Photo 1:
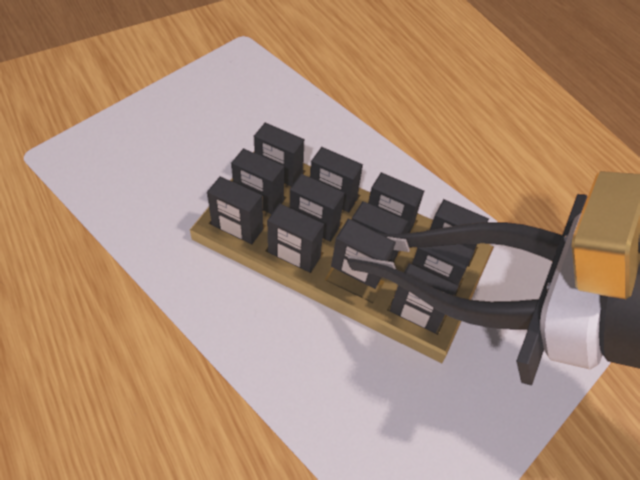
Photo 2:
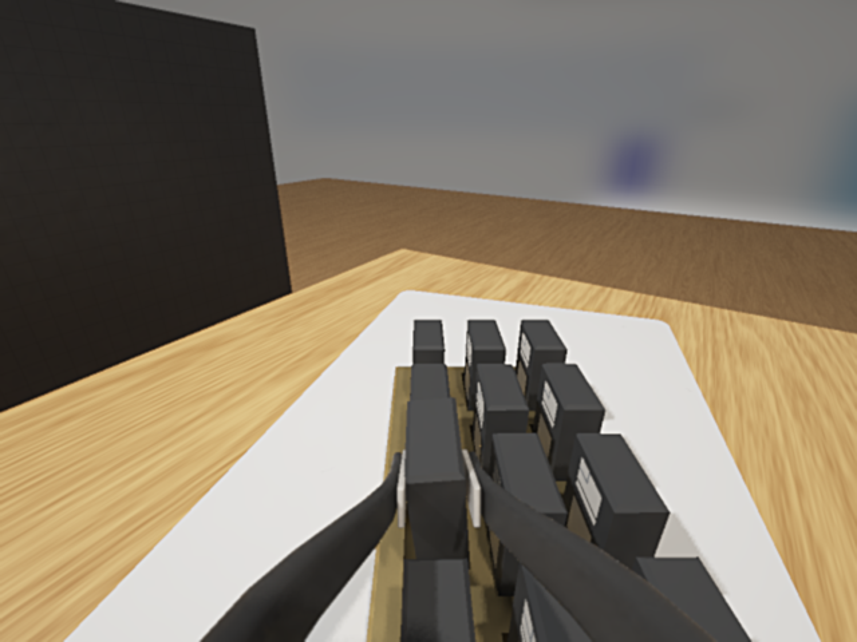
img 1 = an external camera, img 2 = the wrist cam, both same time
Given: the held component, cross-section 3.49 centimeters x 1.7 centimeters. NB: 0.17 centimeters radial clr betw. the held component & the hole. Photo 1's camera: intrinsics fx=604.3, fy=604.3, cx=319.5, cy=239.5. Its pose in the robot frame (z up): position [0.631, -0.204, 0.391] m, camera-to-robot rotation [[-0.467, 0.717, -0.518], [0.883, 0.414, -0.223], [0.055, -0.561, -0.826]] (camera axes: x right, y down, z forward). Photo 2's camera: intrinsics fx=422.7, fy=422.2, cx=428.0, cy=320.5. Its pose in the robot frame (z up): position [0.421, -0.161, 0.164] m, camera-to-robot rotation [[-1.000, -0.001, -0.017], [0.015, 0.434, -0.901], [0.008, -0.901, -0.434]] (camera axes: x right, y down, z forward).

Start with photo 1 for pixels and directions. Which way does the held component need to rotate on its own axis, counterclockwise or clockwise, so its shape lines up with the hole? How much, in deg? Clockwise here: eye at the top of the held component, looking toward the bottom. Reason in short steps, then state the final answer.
Across its bottom, its midline runs from [337, 259] to [378, 279]
Matched to the hole, that would run from [337, 259] to [378, 279]
So it's rolled about 0°
=> 0 degrees
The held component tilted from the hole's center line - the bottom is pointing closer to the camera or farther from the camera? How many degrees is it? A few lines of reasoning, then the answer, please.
Bottom at [358, 269]
30 mm back along its center line: [363, 250]
If it were straight, that would be at [362, 245]
The difference has a component of 4.0 px closer to the camera
At about 1.25 px/mm, that's 4.0 / 1.25 = 3.2 mm
Its top leans asin(3.2 / 30) = 6° that way, so its bottom points farther from the camera
=> farther, 6 degrees
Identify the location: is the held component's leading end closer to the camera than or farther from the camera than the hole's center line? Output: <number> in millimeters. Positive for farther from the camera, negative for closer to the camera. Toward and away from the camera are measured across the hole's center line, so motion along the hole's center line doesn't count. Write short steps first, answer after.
Photo 1: bottom at [358, 269], hole at [354, 280]
Photo 2: bottom at [442, 525], hole at [431, 544]
Let g be the gap along the axis, d the offset away from photo 1's camera, and s the offset to the right in photo 1
s ≈ 0.8 mm
In photo 1 it looks 8.4 mm out along the axis: 0.51 g + 0.86 d = 8.4
In photo 2 it looks 3.9 mm across the axis (right is positive): 0.95 d + 0.31 s = 3.9
Solving: g = 10.0 mm, d = 3.8 mm
=> 3.8
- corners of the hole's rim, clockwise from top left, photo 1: [337, 258], [384, 281], [372, 303], [324, 279]
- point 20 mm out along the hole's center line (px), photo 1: [357, 265]
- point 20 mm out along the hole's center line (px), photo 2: [431, 506]
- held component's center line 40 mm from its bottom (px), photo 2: [433, 445]
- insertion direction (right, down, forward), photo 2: [-0.01, 0.90, 0.43]
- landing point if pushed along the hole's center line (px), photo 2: [441, 543]
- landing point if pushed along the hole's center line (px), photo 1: [356, 276]
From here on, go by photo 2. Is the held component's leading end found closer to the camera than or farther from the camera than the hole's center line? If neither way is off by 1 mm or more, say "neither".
neither
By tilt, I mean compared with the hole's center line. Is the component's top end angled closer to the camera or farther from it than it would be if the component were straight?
It's angled closer to the camera.
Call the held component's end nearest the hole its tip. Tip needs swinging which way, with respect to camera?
Toward the camera.
